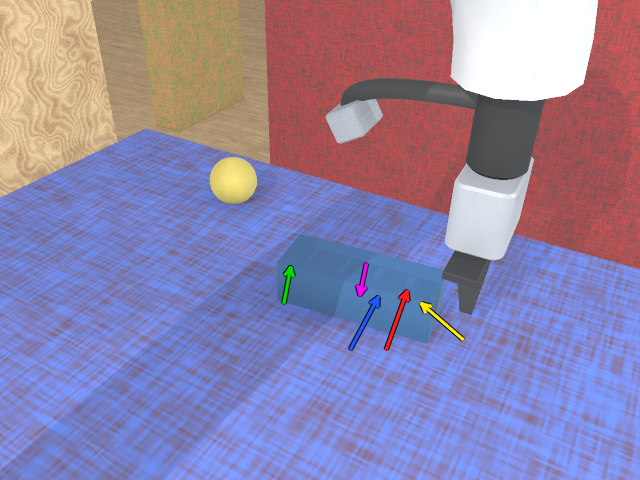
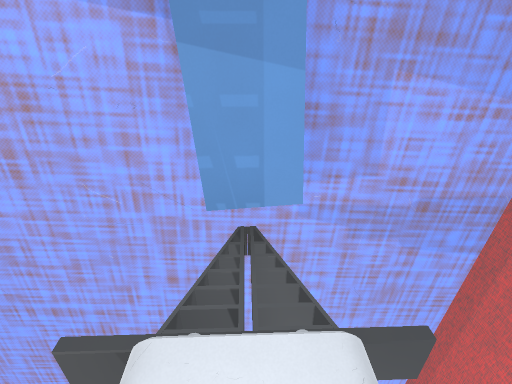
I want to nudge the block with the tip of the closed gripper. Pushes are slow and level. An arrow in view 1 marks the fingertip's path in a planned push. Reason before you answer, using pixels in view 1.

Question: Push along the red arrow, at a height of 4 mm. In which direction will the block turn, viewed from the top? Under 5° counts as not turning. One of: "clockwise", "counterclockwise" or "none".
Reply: Center of mass: [360, 285]
Path: [386, 348] to [406, 291]
Looking along the push, its line passes 37 mm right of the center of mass.
Pushing on the right turns it counterclockwise.
Answer: counterclockwise
